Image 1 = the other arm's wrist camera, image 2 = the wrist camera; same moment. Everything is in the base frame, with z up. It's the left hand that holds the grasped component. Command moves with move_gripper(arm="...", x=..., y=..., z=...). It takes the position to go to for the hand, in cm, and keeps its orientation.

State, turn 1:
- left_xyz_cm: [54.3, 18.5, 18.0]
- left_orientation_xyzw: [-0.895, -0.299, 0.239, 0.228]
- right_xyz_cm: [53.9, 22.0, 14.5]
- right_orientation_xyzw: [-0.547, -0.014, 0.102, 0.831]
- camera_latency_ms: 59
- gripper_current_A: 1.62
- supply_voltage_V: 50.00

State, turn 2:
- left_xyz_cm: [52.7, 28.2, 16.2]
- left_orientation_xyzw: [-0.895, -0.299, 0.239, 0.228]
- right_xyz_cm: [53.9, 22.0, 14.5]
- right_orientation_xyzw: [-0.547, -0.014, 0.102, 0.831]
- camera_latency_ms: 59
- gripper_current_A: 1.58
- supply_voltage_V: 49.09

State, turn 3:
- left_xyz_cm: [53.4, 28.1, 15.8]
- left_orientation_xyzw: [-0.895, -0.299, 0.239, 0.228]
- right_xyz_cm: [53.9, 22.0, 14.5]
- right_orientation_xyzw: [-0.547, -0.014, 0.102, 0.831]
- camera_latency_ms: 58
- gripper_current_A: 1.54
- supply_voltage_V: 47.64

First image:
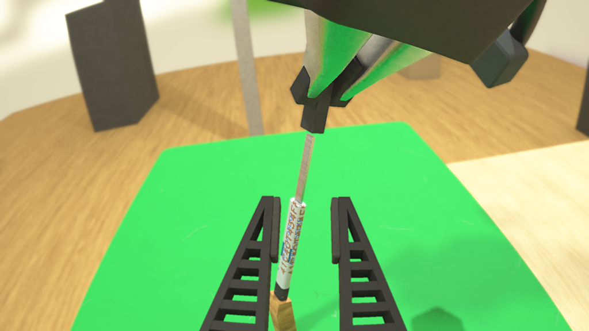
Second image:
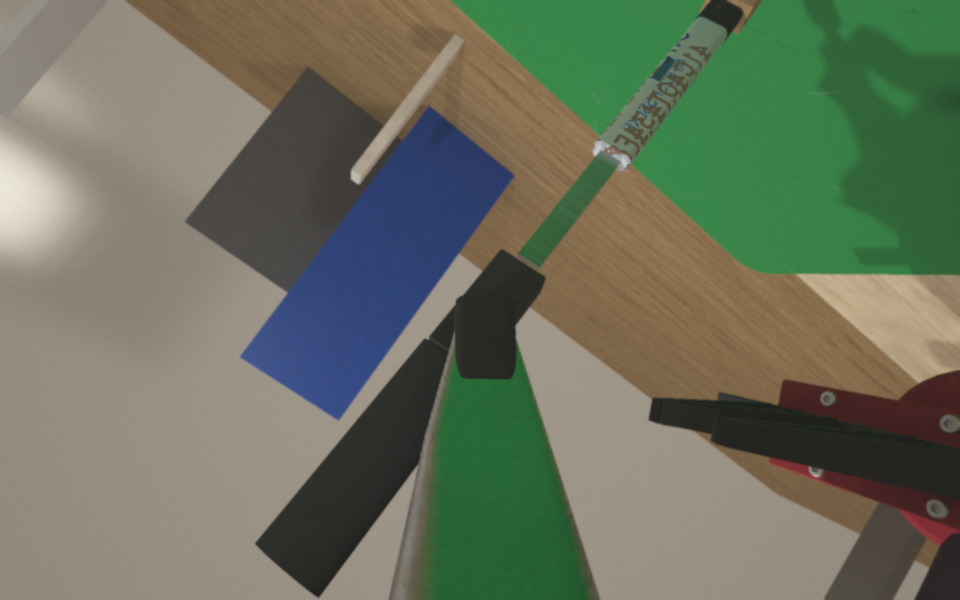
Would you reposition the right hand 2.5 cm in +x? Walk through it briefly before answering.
Now at [53.9, 22.0, 14.5]
Move by [2.5, 0.0, 0.0]
x: 53.9 + 2.5 = 56.4
y: 22.0 + 0.0 = 22.0
z: 14.5 + 0.0 = 14.5
Final answer: move_gripper(arm="right", x=56.4, y=22.0, z=14.5)
